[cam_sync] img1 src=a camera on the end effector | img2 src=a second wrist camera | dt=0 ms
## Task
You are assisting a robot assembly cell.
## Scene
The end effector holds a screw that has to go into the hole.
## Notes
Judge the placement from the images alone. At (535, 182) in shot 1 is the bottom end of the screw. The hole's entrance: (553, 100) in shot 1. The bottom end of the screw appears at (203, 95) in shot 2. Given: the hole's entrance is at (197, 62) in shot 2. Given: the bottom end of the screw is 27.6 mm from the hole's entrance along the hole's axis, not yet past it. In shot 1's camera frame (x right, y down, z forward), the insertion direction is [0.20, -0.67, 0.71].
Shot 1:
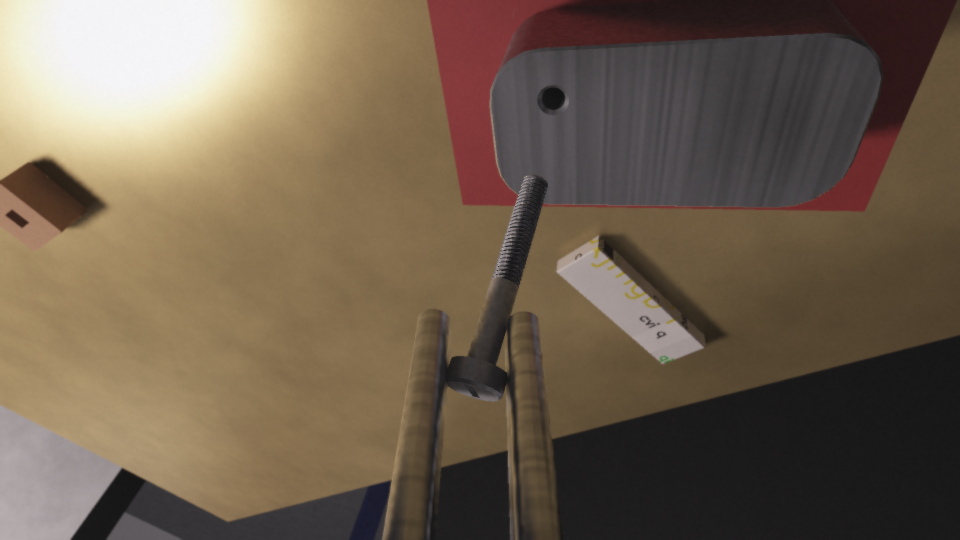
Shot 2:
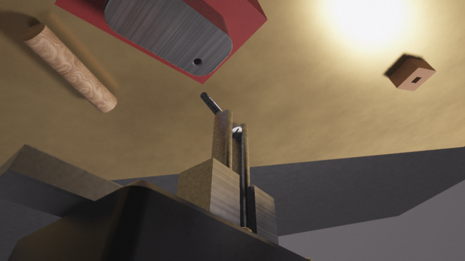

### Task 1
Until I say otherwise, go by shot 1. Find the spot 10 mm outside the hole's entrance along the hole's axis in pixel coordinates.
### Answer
(547, 126)
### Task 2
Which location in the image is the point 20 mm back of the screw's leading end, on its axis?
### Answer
(499, 300)
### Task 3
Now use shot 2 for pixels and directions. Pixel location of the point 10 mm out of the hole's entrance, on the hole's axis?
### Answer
(199, 73)
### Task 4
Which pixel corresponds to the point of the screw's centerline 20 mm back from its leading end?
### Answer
(221, 116)
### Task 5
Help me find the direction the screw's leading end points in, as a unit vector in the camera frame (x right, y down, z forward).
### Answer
[-0.51, -0.61, 0.61]
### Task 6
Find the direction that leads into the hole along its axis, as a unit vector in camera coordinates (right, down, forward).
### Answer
[-0.20, -0.79, 0.59]
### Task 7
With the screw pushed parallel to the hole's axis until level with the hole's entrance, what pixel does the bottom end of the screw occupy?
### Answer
(197, 62)
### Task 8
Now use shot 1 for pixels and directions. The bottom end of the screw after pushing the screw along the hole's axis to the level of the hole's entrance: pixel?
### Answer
(553, 100)
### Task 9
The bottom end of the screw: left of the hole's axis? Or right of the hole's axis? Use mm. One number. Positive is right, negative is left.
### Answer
0.1
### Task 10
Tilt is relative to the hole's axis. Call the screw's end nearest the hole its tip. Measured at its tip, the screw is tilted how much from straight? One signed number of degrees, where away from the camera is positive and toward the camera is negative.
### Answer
-20°
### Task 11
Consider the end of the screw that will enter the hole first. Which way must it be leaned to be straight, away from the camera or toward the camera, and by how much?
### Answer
Away from the camera, 20°
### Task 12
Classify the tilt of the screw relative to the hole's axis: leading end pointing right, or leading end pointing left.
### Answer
Right
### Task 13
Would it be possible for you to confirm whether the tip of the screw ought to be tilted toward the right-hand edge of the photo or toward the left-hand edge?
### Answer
It ought to be tilted toward the left-hand edge.
